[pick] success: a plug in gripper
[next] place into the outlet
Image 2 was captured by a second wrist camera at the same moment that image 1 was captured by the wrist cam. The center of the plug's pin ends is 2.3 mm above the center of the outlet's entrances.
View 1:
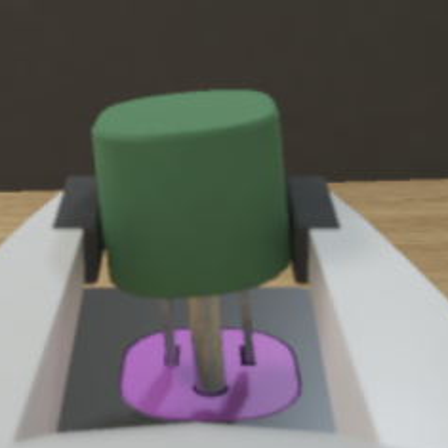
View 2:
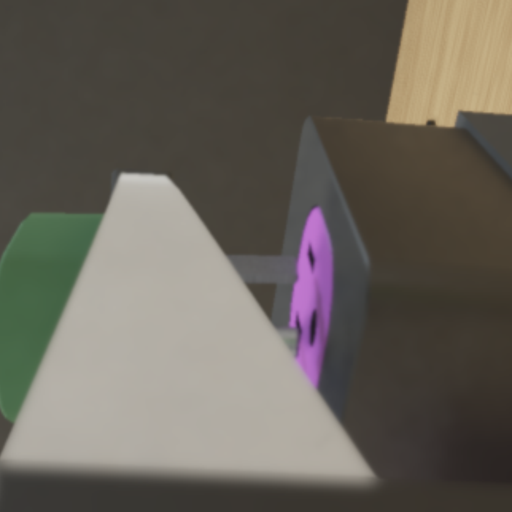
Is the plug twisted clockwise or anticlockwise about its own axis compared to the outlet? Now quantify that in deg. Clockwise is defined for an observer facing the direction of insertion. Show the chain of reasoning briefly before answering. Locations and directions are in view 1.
Across its leading end, its midline runs from [166, 375] to [255, 367]
Matched to the outlet, that would run from [166, 375] to [255, 367]
So it's rolled about 0°
Answer: 0°
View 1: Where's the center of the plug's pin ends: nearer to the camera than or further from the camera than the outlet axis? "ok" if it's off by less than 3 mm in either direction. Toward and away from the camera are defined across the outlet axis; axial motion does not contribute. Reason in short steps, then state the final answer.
View 1: leading end at [211, 371], outlet at [210, 370]
View 2: leading end at [296, 323], outlet at [308, 308]
Let g be the gap along the axis, d the offset away from view 1's camera, and s the offset to the right in view 1
s ≈ 0.2 mm
In view 1 it looks -0.3 mm out along the axis: 0.89 g + 0.46 d = -0.3
In view 2 it looks 2.3 mm across the axis (down is positive): -0.49 d - 0.87 s = 2.3
Solving: g = 2.3 mm, d = -5.0 mm
Answer: nearer
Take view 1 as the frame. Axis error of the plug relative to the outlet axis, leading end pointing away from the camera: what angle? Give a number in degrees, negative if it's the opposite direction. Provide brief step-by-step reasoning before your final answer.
If it were straight, the plug would be seen about 62° from end-on
It's seen about 66° from end-on
Its tail end leans 66 - 62 = 4° further from the camera, so its leading end points nearer to the camera
Answer: -4
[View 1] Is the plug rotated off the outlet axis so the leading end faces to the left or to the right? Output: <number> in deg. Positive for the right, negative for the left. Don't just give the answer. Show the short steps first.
Leading end at [211, 371]
30 mm back along its center line: [192, 188]
If it were straight, that would be at [211, 190]
The difference has a component of 18.9 px to the left
At about 6.53 px/mm, that's 18.9 / 6.53 = 2.9 mm
Its tail end leans asin(2.9 / 30) = 6° that way, so its leading end points to the right
Answer: 6
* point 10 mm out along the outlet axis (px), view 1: [210, 313]
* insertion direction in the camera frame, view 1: [0.00, 0.98, 0.21]
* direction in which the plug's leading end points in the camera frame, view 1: [0.10, 0.98, 0.15]
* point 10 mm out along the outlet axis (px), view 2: [243, 303]
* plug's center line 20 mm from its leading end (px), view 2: [163, 318]
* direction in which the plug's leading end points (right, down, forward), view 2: [0.99, 0.03, -0.13]
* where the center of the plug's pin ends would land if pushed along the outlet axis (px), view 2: [312, 324]
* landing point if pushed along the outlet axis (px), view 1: [211, 385]
